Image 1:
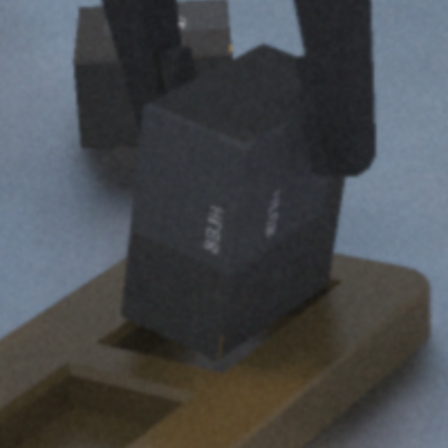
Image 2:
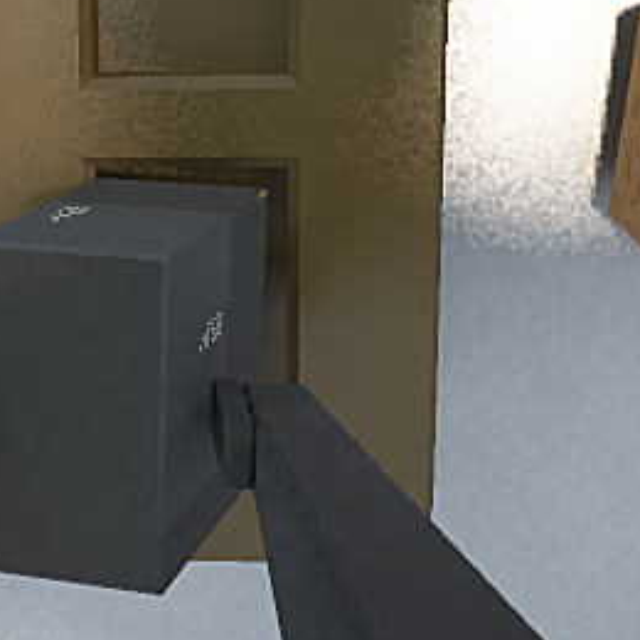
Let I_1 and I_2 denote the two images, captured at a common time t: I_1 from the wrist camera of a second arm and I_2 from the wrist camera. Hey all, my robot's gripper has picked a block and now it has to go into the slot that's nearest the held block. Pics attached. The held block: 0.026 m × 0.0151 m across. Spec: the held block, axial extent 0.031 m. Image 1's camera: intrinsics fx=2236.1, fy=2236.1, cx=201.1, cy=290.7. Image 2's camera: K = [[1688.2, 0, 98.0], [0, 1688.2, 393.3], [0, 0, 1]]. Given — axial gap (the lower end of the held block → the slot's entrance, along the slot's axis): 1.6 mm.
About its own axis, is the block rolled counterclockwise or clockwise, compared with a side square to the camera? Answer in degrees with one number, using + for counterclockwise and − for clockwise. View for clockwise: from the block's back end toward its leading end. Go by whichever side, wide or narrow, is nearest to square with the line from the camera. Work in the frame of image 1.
-30.4
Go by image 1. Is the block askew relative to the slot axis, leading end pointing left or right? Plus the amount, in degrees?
Left, 9.5 degrees
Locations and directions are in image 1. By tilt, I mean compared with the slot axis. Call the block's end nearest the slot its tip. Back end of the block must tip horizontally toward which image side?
Left
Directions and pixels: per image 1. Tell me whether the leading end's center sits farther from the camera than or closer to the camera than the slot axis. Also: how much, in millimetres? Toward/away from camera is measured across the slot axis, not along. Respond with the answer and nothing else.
Closer, 0.6 mm
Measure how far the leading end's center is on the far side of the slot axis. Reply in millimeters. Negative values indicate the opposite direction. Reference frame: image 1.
-0.6
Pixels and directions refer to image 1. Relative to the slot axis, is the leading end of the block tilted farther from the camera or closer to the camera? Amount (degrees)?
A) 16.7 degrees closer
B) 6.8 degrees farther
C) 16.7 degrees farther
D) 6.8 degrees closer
B
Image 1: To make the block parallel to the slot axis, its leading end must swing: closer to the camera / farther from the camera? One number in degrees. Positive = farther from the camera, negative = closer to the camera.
-6.8
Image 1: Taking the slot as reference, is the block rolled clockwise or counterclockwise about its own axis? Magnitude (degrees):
Clockwise, 2.2 degrees
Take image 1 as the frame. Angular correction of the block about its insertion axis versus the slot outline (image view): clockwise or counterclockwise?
counterclockwise
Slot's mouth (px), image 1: (222, 311)
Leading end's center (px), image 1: (226, 301)
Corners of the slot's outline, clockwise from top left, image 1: (106, 341), (223, 260), (332, 282), (220, 368)
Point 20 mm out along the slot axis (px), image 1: (213, 168)
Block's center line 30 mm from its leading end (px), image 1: (254, 95)
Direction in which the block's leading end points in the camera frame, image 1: [-0.11, 0.85, 0.51]
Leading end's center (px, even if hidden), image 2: (181, 326)
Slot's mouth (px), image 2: (191, 323)
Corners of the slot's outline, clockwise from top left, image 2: (93, 169), (287, 168), (286, 471), (101, 468)
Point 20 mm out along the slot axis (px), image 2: (173, 383)
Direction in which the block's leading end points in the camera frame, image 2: [0.32, -0.27, 0.91]
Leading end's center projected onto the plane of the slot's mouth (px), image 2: (182, 321)
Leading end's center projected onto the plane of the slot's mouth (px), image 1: (227, 313)
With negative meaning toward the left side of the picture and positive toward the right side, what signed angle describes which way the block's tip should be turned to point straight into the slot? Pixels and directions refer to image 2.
-11.6°
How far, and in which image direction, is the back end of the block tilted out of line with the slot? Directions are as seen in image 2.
11.6° to the left
